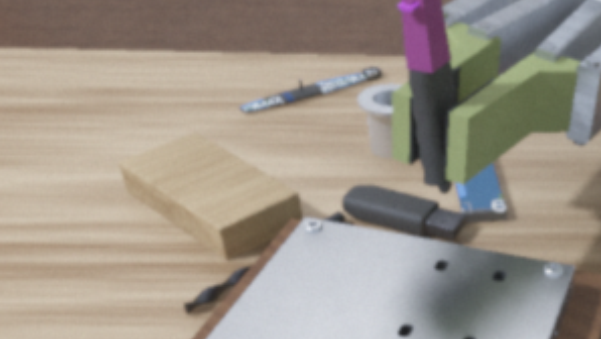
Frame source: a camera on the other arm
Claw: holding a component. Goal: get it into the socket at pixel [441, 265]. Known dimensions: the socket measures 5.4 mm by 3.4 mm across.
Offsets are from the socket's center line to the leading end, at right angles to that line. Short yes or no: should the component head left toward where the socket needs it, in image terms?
Yes
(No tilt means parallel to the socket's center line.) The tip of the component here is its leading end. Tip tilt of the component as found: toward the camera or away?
As found, the tip is tilted 2° toward the camera.
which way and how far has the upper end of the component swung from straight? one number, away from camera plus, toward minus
+2°
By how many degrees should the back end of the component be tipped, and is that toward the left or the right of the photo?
5°, toward the right.
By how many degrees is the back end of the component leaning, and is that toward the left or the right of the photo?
5°, toward the left.
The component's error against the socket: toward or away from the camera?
Away
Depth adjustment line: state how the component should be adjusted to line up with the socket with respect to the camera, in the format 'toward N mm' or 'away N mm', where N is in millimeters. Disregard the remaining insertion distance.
toward 12.8 mm
